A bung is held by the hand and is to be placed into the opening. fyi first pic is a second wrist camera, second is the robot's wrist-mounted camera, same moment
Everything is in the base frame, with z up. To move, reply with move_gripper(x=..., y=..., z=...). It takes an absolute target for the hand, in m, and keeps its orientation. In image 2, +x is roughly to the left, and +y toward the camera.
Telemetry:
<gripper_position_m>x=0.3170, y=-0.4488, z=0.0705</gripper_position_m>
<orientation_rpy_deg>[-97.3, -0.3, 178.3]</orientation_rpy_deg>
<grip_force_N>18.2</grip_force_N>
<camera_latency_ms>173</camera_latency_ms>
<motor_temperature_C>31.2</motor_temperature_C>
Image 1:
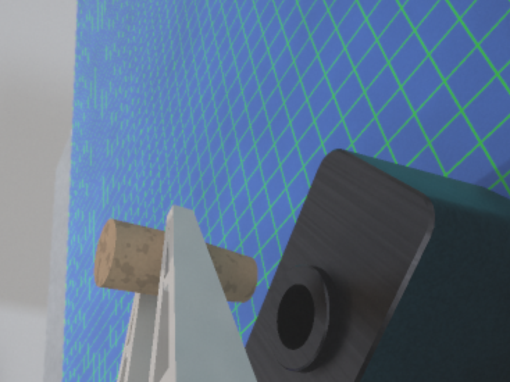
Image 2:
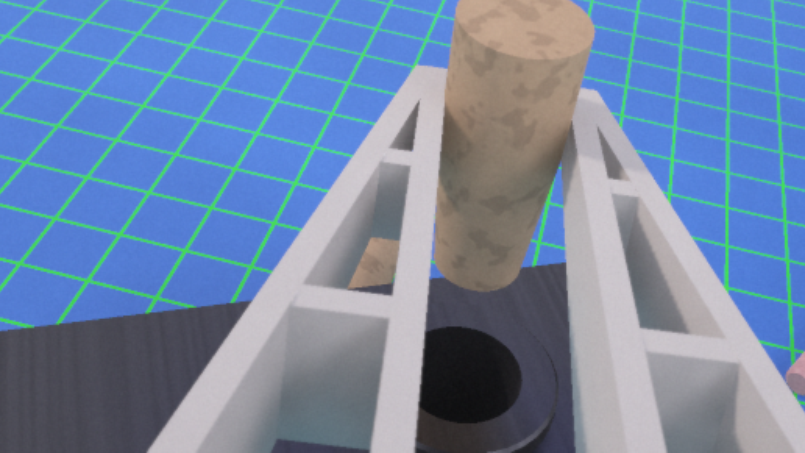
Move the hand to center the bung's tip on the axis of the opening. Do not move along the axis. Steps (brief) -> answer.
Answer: Now at x=0.3170, y=-0.4488, z=0.0705
Move by x=0.0003, y=0.0084, z=0.0000
x: 0.3170 + 0.0003 = 0.3173
y: -0.4488 + 0.0084 = -0.4404
z: 0.0705 + 0.0000 = 0.0705
Answer: move_gripper(x=0.3173, y=-0.4404, z=0.0705)

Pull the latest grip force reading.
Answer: 18.2 N

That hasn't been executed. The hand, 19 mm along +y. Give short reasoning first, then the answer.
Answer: Now at x=0.3170, y=-0.4488, z=0.0705
Move by x=0.0000, y=0.0190, z=0.0000
x: 0.3170 + 0.0000 = 0.3170
y: -0.4488 + 0.0190 = -0.4298
z: 0.0705 + 0.0000 = 0.0705
Answer: move_gripper(x=0.3170, y=-0.4298, z=0.0705)
